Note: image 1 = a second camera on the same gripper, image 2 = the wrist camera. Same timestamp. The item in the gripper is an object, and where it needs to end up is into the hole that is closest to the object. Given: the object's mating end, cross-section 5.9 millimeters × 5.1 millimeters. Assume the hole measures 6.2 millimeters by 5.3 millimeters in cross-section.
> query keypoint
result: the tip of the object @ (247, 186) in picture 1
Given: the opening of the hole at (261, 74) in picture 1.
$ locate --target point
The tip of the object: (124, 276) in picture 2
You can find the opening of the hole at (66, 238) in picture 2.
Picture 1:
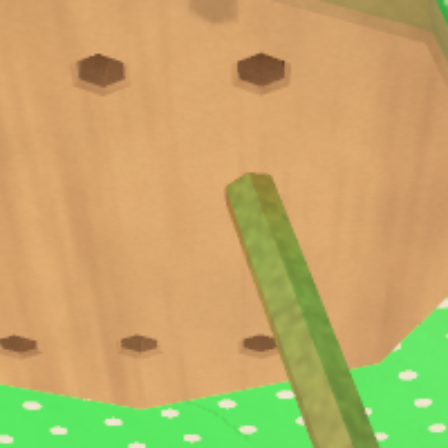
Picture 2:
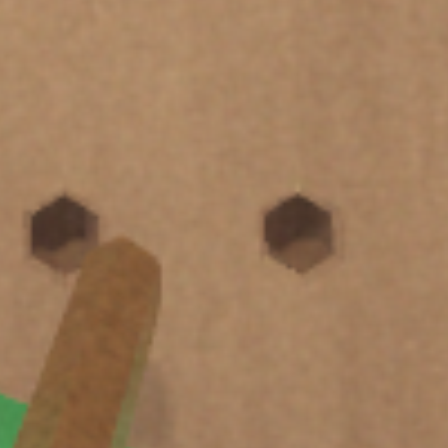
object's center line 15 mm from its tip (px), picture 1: (294, 310)
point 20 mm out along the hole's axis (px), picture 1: (262, 228)
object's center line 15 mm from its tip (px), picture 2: (100, 352)
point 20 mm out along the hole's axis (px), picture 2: (120, 326)
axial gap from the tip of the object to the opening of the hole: 14.0 mm
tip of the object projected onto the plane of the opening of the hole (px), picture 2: (86, 219)
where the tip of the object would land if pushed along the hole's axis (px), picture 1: (247, 82)
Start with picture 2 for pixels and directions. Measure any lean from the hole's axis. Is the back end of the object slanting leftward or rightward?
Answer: It slants leftward.
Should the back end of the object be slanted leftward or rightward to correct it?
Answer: It should be slanted rightward.
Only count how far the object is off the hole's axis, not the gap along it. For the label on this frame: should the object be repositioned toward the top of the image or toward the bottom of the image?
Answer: Bottom
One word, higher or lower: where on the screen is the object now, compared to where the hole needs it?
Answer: higher
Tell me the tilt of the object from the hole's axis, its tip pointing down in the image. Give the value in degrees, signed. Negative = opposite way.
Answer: -1.0
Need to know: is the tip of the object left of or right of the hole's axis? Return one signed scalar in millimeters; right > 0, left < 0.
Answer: 1.6
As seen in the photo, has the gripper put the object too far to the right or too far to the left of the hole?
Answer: It has put it too far to the right.
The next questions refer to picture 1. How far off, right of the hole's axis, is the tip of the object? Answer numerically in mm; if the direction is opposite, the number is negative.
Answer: -1.6
